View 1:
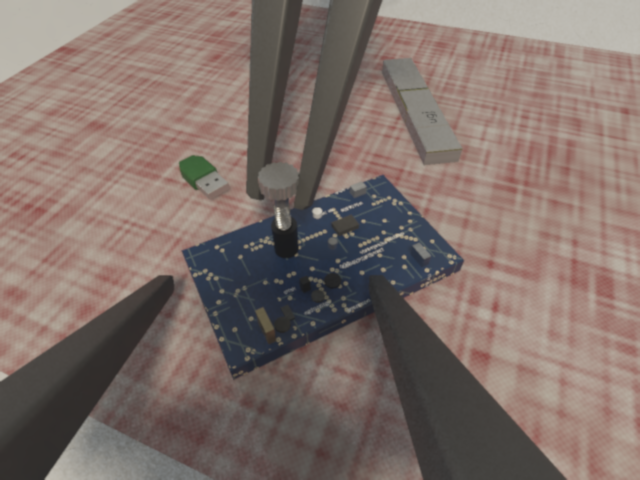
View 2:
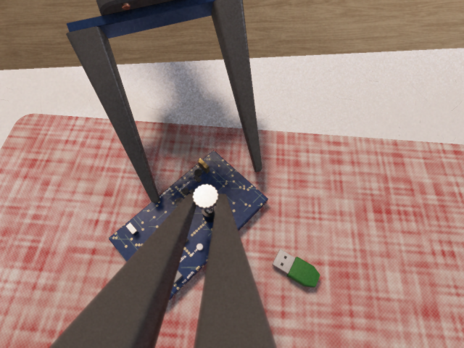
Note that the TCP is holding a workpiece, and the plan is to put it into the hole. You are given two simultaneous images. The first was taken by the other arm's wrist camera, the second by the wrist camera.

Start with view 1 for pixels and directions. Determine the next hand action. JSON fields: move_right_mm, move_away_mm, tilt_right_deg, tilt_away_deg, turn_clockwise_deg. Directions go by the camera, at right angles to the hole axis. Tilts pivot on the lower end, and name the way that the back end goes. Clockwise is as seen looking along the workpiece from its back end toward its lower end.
{"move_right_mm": 0.2, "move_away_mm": 0.0, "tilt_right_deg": 0, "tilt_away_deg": 0, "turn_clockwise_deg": 0}
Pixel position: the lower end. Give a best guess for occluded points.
(283, 224)
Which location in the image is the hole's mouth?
(284, 224)
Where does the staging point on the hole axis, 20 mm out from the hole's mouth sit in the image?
(280, 187)
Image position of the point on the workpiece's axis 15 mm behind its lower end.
(280, 197)
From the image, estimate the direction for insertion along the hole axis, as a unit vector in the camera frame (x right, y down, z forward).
[0.02, 0.64, 0.77]
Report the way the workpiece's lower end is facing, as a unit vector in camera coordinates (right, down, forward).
[0.02, 0.64, 0.77]
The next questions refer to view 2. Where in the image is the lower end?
(209, 209)
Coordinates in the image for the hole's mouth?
(209, 209)
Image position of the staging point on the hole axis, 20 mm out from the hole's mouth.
(206, 199)
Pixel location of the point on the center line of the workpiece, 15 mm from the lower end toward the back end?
(207, 201)
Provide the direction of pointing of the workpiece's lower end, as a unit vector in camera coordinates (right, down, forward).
[0.00, 0.43, 0.90]
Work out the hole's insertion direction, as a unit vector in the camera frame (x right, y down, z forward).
[0.00, 0.43, 0.90]
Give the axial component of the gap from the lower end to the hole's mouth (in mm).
0
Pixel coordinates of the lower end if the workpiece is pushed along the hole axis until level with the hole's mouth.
(209, 209)
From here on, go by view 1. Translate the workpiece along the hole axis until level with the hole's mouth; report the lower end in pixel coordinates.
(283, 224)
